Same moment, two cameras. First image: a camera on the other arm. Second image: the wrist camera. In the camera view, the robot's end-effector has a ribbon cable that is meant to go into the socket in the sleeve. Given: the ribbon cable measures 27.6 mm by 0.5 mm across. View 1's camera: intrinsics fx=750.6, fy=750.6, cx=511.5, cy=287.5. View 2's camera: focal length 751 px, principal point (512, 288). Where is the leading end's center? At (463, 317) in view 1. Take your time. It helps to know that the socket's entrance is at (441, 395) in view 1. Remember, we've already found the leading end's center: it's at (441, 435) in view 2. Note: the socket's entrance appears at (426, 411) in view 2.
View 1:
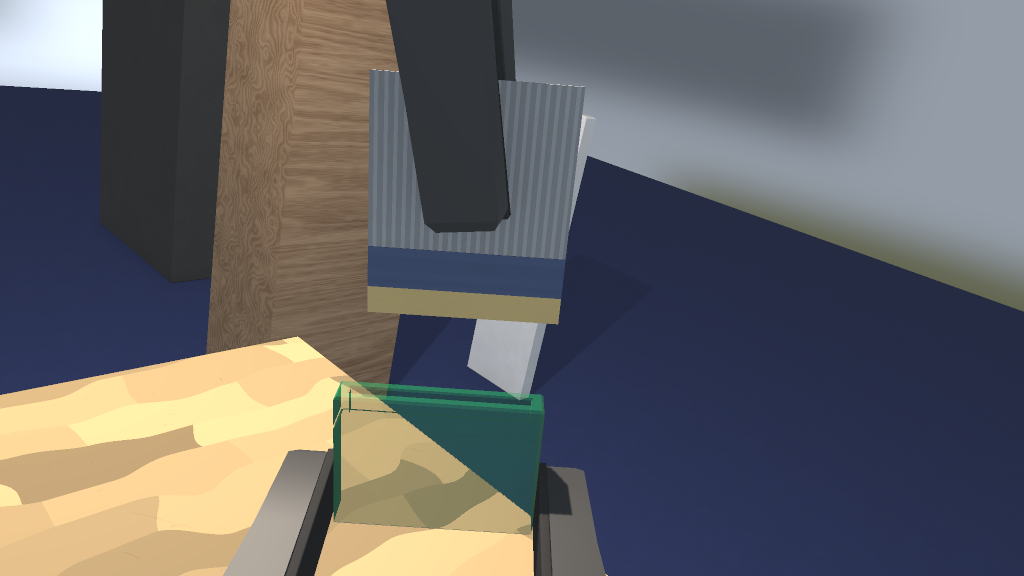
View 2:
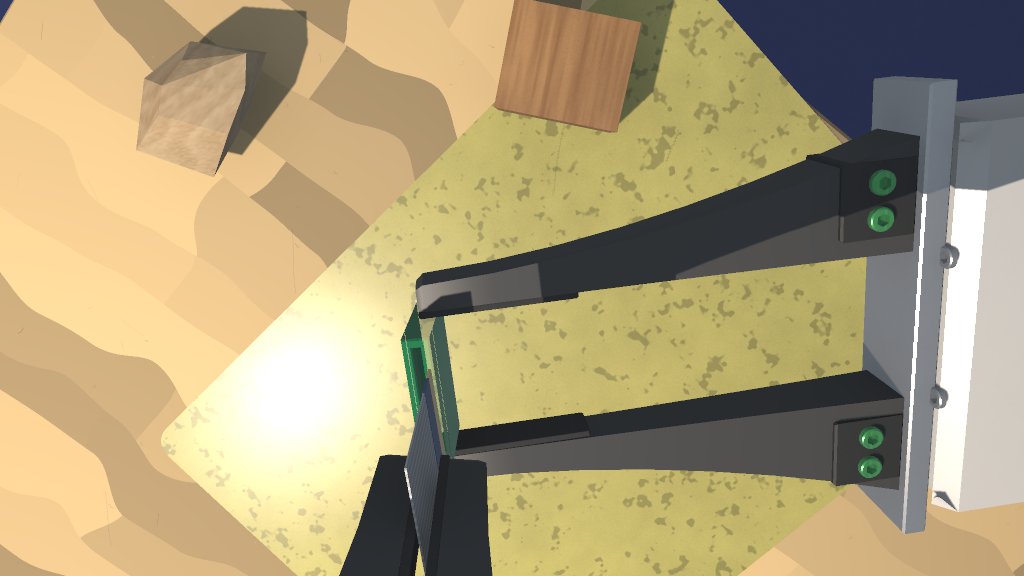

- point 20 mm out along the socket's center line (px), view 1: (447, 278)
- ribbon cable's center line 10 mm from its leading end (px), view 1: (467, 252)
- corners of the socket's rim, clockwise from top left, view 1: (351, 386), (531, 399), (531, 404), (348, 392)
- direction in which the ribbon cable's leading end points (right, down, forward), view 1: [-0.08, 0.92, 0.38]
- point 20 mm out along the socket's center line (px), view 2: (412, 462)
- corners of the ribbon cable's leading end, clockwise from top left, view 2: (428, 372), (431, 371), (452, 495), (450, 495)
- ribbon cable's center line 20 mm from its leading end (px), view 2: (430, 496)
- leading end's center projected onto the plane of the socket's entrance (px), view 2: (449, 396)
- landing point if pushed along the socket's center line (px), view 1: (457, 414)
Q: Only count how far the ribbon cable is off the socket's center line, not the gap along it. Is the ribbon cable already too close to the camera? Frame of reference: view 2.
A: Yes
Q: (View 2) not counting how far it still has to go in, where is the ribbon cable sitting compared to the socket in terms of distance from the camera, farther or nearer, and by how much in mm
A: nearer, 4.6 mm
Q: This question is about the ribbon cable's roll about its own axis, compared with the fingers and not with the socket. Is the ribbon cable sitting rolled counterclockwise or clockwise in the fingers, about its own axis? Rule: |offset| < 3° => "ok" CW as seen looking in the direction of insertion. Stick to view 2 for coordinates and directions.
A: counterclockwise
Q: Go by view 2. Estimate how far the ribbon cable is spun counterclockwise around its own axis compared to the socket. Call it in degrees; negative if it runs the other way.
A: 1
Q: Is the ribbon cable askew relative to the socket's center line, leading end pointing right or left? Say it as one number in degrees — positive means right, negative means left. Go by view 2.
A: -1
